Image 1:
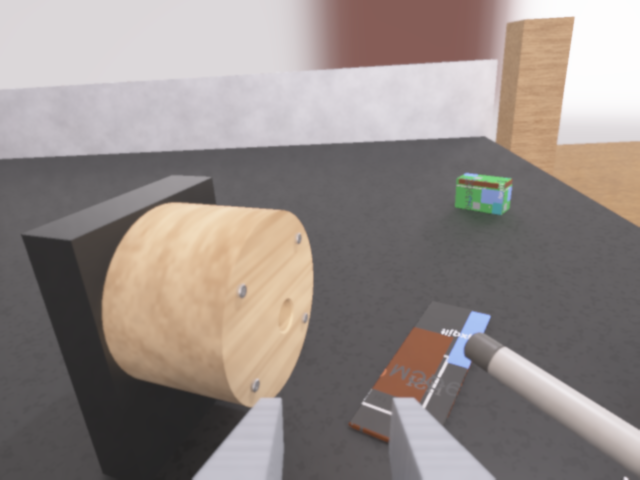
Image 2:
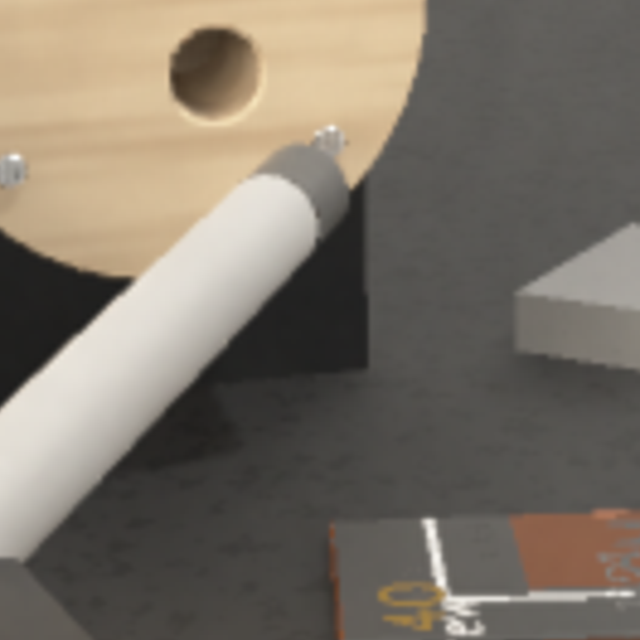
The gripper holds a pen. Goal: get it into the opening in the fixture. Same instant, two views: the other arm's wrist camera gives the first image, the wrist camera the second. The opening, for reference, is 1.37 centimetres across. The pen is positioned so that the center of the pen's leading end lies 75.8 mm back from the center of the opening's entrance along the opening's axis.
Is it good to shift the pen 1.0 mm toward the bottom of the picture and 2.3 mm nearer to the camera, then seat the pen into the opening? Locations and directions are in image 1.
No. That move goes the wrong way. Swing the pen's rear end 23.9° toward the top of the picture and 24.2° further from the camera, pivoting on its leading end. Move the pen 1.0 mm toward the bottom of the picture and 2.3 mm further from the camera. Then push it straight in.
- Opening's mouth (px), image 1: (286, 315)
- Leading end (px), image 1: (471, 343)
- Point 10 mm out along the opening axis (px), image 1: (307, 319)
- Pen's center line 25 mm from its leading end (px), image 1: (535, 385)
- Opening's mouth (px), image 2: (216, 76)
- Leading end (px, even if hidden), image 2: (307, 186)
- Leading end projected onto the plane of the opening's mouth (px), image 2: (206, 62)
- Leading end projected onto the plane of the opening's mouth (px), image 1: (284, 313)
